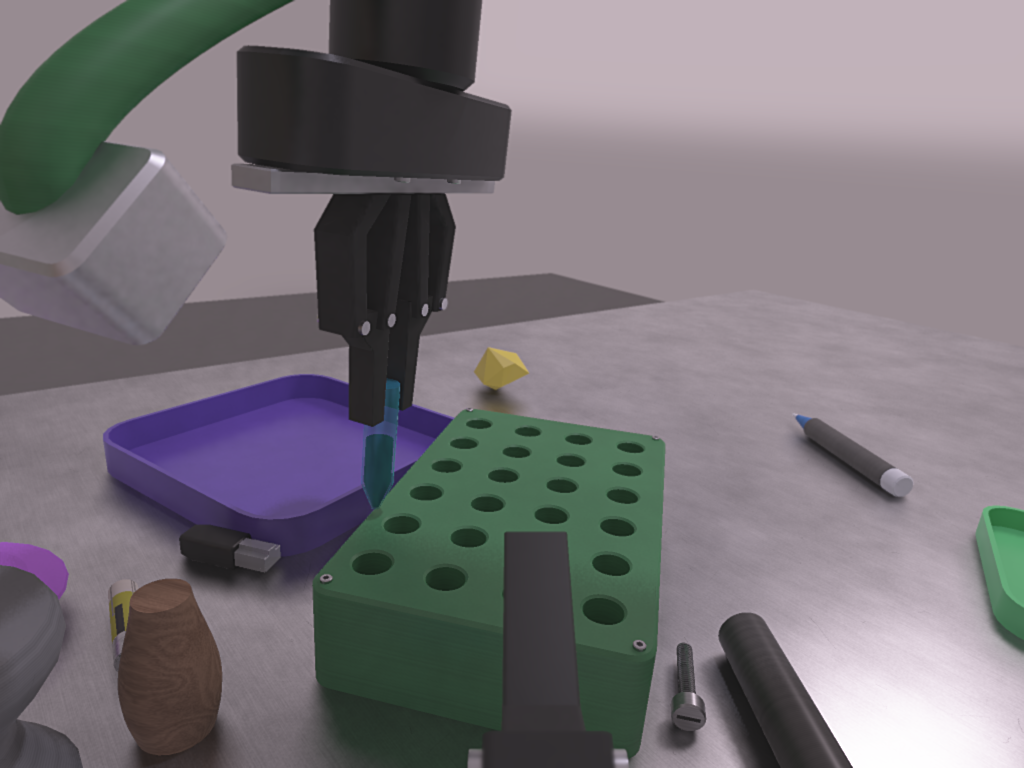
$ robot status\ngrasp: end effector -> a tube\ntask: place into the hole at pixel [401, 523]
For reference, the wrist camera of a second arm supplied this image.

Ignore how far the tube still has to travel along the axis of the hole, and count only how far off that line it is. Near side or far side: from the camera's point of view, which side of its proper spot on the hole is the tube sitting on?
Far side
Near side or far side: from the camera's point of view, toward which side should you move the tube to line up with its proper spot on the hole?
Near side
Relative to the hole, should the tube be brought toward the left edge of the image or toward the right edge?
It should be brought toward the right edge.
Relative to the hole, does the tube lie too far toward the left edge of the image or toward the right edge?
It lies too far toward the left edge.
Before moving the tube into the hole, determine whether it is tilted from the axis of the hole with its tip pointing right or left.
Left
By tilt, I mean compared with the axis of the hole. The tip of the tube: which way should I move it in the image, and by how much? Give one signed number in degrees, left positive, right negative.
-3°
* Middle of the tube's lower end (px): (375, 507)
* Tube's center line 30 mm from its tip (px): (379, 439)
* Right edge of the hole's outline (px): (419, 522)
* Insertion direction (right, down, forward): [-0.07, 0.94, 0.33]
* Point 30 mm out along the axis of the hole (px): (402, 453)
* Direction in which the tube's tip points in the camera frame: [-0.12, 0.94, 0.32]
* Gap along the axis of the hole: 2.3 mm
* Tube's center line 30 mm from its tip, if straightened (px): (375, 438)
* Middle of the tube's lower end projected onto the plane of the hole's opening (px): (375, 512)
